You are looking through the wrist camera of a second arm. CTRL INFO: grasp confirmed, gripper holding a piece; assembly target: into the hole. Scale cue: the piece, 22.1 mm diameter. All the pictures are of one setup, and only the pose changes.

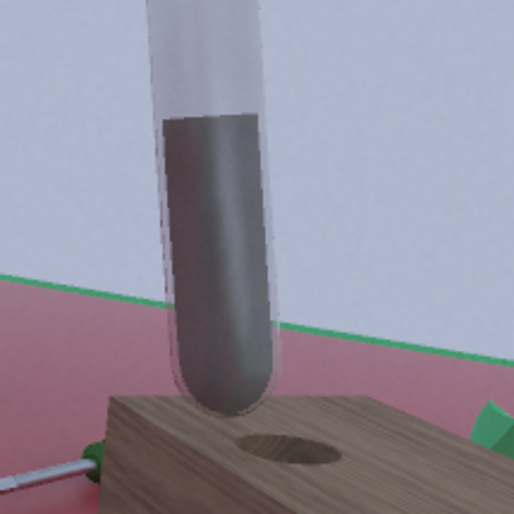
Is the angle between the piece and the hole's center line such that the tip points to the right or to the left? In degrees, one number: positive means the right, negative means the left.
11

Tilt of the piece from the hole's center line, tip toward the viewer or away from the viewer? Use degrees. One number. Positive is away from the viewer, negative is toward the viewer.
0

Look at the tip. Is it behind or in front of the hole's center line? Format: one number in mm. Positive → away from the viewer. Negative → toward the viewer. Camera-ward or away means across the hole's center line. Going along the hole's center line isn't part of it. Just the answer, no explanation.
-12.7

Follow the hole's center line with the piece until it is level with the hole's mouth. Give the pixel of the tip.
(224, 456)

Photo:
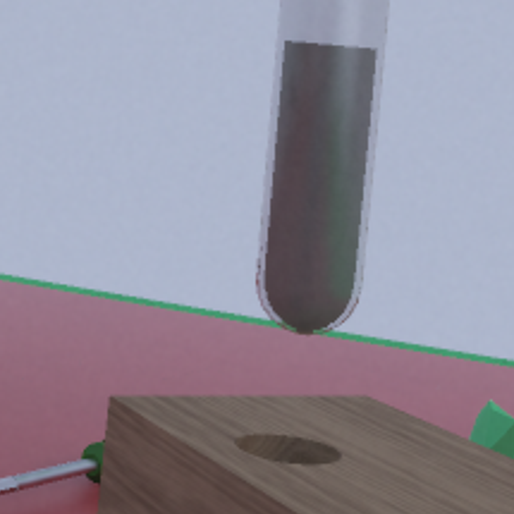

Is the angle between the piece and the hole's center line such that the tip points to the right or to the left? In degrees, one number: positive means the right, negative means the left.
2

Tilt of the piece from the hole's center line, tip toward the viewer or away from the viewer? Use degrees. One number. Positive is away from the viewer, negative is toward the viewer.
4

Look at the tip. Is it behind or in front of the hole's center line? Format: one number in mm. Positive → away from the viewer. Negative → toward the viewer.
0.0

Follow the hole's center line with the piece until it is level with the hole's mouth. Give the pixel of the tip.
(288, 448)

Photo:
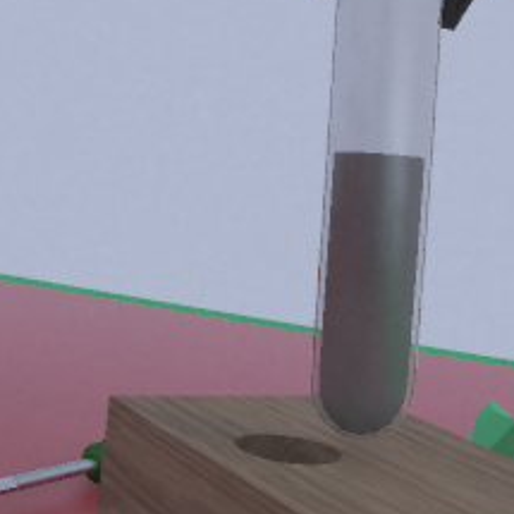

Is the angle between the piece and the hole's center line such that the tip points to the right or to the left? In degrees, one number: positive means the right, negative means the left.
4

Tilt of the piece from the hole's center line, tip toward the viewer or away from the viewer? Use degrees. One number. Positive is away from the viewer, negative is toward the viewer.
1

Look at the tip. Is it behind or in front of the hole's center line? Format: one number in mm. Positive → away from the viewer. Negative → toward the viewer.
2.4

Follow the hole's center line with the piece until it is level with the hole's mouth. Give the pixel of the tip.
(355, 455)

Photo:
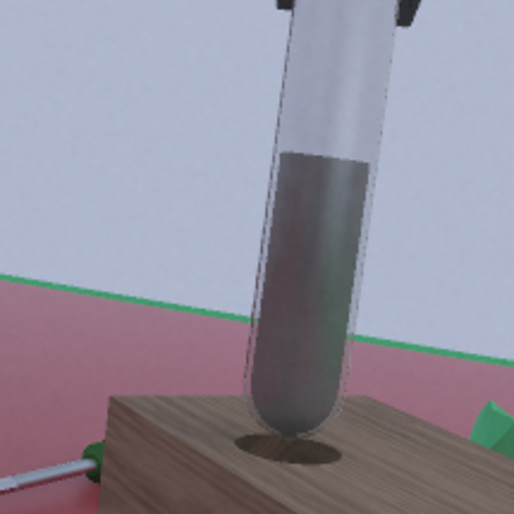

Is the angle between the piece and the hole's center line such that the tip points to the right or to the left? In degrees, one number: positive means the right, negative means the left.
0

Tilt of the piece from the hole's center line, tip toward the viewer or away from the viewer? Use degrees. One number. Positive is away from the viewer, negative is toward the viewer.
0

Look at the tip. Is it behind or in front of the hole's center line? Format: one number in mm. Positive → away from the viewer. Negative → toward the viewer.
2.7

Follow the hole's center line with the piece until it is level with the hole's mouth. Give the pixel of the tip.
(286, 445)

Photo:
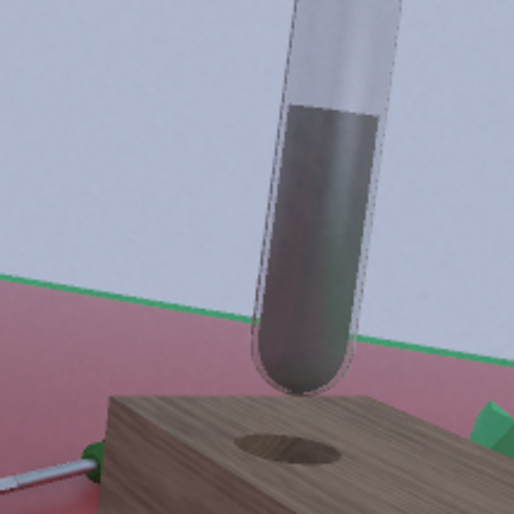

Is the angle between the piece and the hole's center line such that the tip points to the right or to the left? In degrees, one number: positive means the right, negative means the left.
0

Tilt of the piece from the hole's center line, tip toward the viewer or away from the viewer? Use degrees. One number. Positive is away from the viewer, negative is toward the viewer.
0

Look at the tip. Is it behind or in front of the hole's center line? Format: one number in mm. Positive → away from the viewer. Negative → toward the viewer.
0.0

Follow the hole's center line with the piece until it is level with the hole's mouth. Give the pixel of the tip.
(288, 448)

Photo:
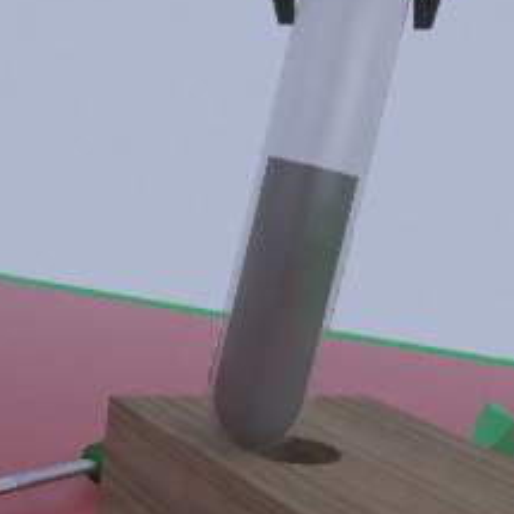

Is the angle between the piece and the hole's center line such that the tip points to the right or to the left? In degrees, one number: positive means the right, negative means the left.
-6

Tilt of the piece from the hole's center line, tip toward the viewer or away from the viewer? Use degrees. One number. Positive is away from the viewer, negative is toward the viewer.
-1

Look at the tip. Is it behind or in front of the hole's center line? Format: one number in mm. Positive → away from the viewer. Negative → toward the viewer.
-3.9

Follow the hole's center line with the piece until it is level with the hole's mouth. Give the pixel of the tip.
(245, 447)

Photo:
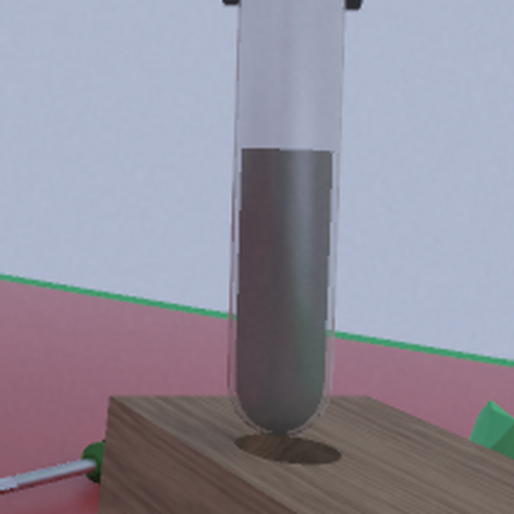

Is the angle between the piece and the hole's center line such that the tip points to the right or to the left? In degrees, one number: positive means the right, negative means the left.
6

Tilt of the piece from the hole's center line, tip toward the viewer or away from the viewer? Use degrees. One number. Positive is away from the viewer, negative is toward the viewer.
0

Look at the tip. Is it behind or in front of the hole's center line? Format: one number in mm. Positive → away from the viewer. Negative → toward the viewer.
-0.3

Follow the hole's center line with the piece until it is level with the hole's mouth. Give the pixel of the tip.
(276, 447)

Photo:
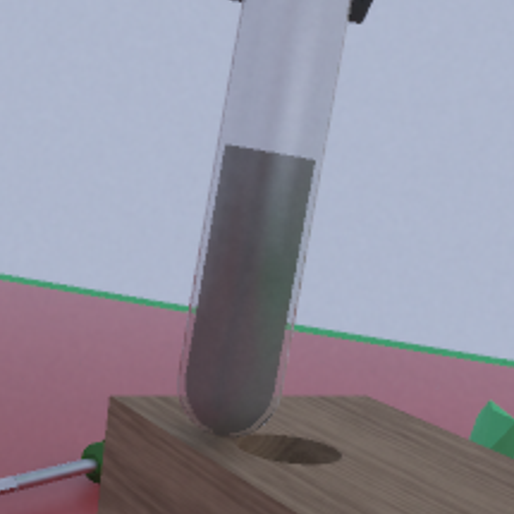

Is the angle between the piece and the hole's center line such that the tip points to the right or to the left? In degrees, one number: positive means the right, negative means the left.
-2

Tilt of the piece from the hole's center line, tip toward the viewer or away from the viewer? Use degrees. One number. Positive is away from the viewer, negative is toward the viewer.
-1

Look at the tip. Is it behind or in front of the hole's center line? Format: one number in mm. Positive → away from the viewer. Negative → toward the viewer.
-2.5

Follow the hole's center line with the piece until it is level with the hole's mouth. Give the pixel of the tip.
(220, 442)
